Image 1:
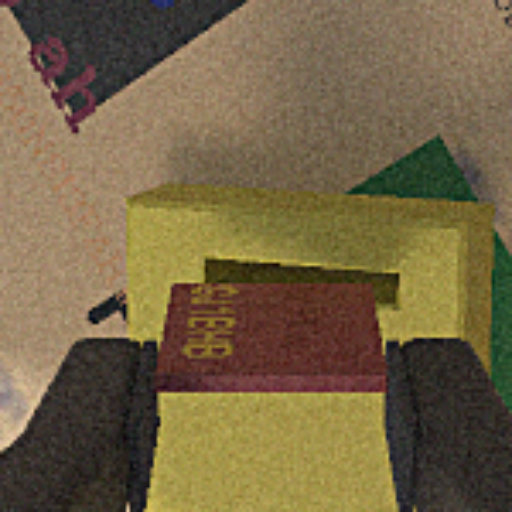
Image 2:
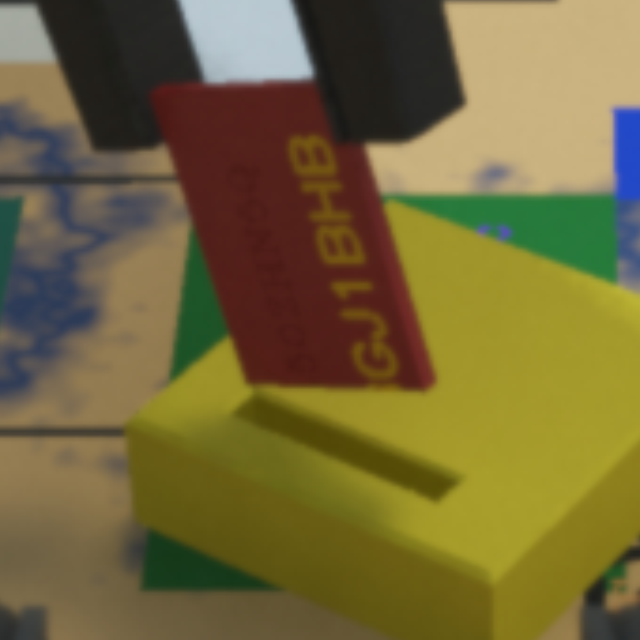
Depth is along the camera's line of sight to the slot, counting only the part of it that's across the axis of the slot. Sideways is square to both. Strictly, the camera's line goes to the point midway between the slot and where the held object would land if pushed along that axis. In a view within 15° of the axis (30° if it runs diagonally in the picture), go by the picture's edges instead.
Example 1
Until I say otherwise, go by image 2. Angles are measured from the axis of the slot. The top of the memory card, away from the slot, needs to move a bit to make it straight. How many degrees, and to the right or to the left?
14° to the right
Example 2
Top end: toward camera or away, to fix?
toward
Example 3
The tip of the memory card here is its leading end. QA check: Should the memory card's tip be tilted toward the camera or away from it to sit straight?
The tip should be tilted 17° away from the camera.
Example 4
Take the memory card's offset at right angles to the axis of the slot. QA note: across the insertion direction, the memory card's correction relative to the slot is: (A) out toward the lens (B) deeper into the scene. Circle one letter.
B
